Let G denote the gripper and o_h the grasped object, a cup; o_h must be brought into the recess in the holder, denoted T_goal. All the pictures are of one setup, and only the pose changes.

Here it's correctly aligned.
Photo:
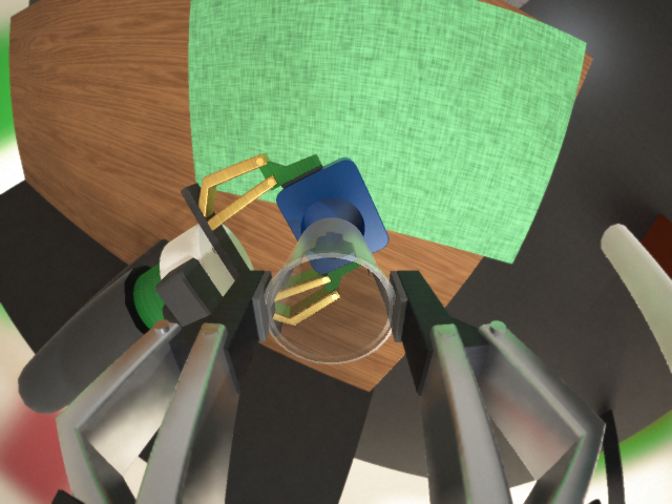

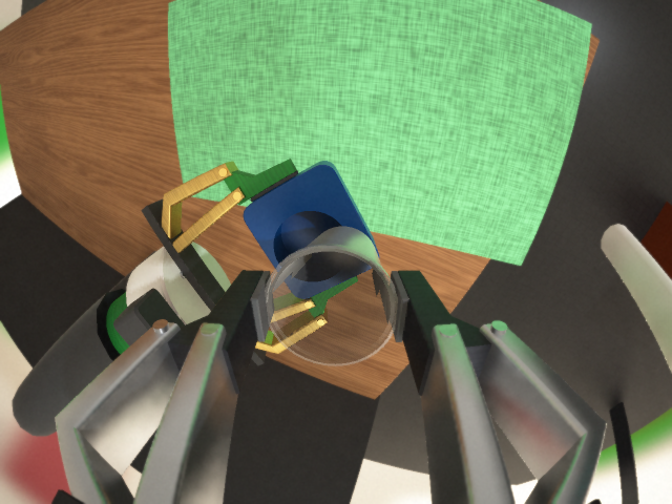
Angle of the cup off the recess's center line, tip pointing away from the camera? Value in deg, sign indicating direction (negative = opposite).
+5.8
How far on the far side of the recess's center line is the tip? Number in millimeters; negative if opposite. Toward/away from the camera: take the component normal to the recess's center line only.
+3.5
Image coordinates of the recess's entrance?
(311,248)
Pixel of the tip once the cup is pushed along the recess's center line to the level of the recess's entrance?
(343,256)

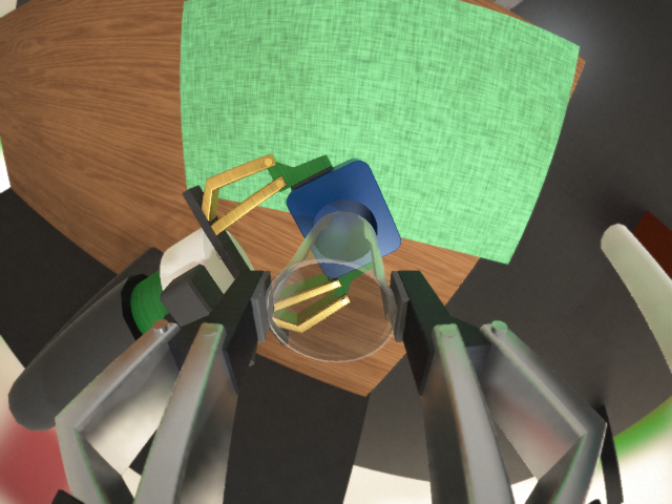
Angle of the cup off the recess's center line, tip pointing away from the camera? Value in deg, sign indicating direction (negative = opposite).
-3.8
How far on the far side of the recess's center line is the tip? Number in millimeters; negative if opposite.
-3.7
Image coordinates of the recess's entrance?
(344,231)
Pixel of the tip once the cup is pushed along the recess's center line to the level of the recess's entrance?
(339,227)

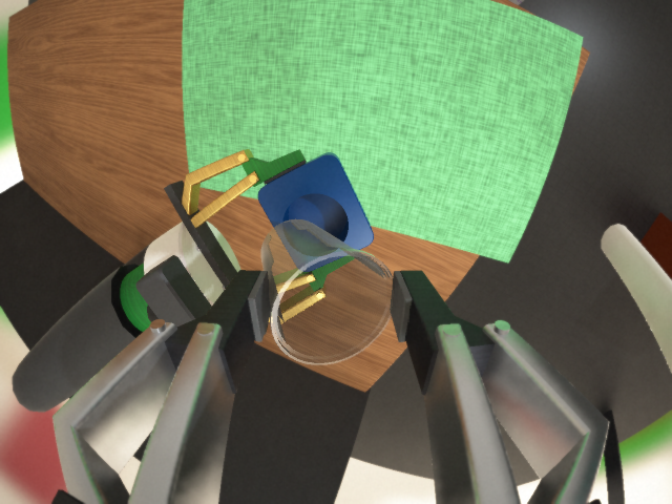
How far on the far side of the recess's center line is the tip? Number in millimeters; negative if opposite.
+5.6
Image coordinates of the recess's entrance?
(315,226)
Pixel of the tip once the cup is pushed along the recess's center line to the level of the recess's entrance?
(301,231)

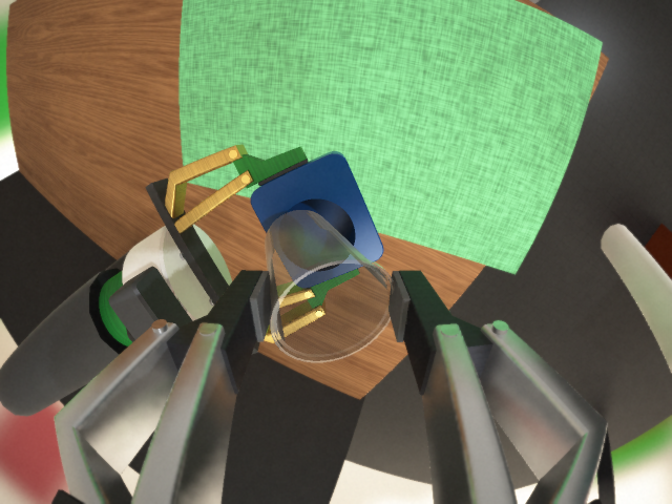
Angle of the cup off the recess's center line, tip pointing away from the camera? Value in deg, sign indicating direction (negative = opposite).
-1.7
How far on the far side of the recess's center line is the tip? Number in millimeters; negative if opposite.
+2.7
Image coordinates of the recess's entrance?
(316,236)
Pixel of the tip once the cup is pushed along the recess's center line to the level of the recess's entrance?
(300,237)

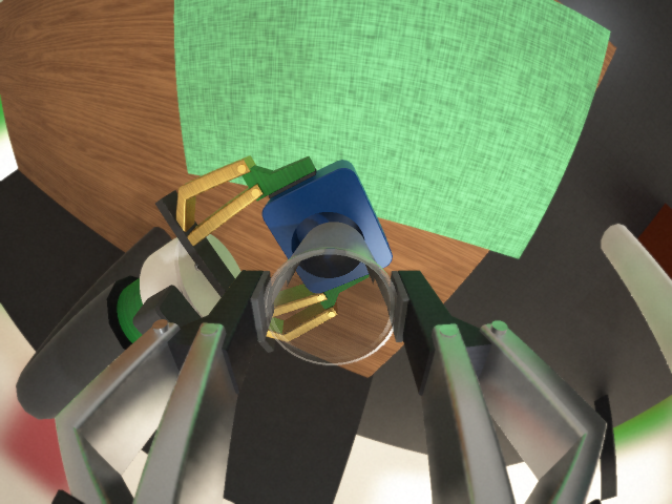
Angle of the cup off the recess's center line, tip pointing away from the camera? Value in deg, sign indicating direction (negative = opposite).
+8.3
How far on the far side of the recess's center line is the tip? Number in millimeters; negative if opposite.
+0.2
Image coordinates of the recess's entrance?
(328,247)
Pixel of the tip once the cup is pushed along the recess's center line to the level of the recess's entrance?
(333,247)

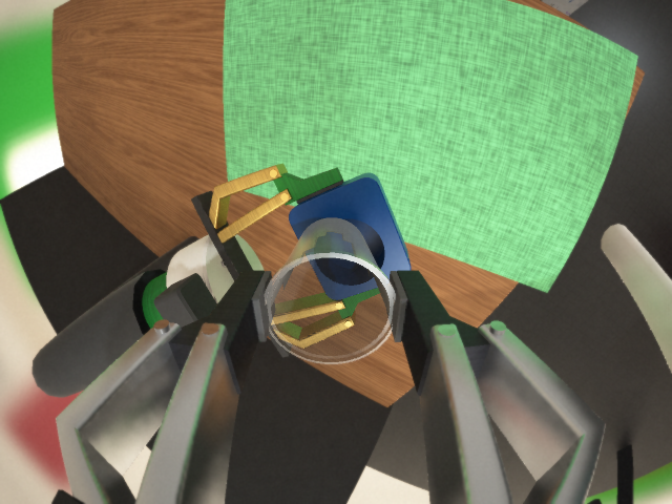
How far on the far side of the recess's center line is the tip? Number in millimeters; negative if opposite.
-4.1
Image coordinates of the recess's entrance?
(348,253)
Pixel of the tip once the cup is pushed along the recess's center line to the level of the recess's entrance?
(335,241)

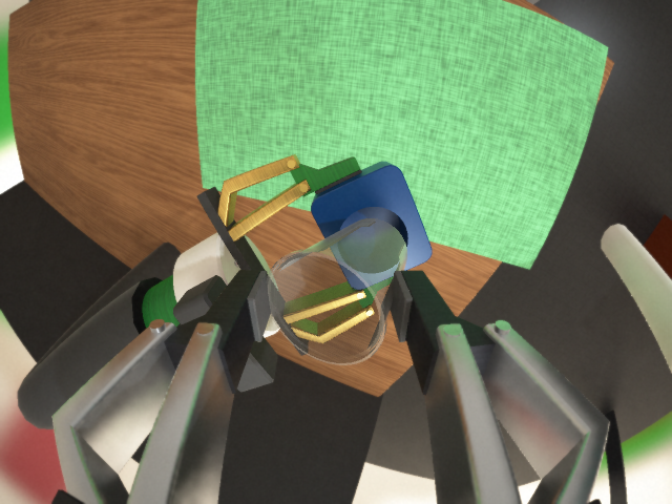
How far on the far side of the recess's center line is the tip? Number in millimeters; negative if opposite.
-2.0
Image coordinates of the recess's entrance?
(373,241)
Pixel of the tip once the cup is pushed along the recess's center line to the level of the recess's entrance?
(369,239)
